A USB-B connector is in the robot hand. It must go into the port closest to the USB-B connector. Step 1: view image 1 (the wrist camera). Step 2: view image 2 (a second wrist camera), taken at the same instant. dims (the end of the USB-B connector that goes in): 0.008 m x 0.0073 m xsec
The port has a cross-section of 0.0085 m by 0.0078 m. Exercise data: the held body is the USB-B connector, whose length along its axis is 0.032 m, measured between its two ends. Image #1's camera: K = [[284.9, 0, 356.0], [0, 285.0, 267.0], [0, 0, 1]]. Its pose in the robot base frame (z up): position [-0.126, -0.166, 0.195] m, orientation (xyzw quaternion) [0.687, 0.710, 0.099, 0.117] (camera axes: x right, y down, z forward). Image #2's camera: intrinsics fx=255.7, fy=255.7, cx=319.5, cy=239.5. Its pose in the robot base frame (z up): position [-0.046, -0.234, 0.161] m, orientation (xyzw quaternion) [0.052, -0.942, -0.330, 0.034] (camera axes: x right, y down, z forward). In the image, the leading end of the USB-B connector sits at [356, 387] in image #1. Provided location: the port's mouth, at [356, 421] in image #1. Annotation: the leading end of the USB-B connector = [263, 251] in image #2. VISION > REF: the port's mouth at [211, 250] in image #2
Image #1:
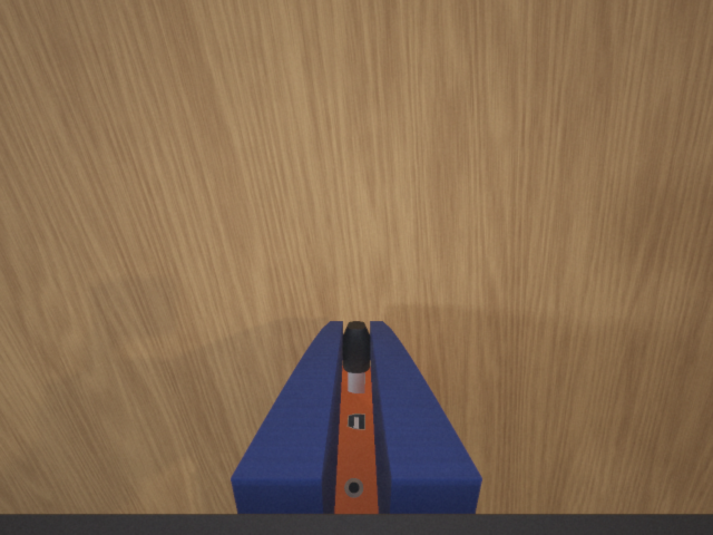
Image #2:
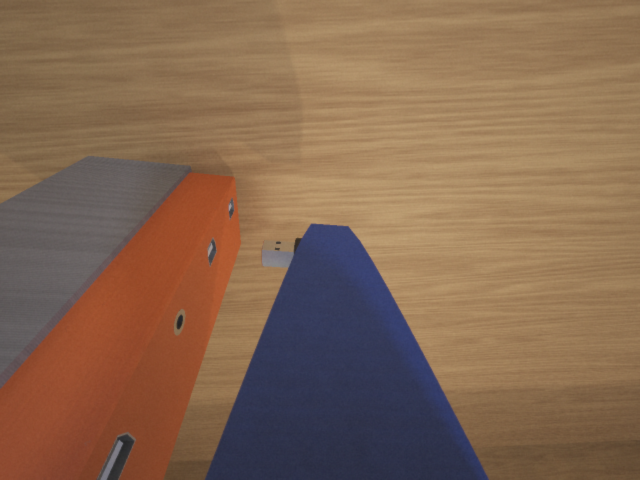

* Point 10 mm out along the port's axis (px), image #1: [357, 404]
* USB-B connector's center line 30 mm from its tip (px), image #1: [356, 330]
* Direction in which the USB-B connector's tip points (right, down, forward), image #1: [0.00, 0.94, 0.33]
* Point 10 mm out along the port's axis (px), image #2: [239, 252]
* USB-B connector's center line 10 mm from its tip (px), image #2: [289, 253]
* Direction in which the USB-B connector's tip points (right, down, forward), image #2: [-1.00, -0.07, -0.06]
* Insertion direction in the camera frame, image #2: [-0.99, -0.07, -0.10]
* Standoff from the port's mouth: 18.8 mm
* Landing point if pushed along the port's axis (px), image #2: [212, 248]
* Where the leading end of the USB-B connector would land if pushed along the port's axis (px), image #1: [355, 419]

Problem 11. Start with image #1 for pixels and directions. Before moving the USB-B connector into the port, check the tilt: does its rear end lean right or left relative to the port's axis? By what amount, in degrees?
Left, 2 degrees

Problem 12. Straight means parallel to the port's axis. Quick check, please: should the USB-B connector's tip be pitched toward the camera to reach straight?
Yes

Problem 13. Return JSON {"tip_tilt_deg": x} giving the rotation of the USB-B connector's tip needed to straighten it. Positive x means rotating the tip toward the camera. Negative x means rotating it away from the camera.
{"tip_tilt_deg": 2}

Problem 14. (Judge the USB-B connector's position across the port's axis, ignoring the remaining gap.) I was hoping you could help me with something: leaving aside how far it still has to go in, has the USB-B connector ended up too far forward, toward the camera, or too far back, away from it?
back

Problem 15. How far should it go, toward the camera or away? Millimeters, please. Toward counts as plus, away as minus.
+0.8 mm
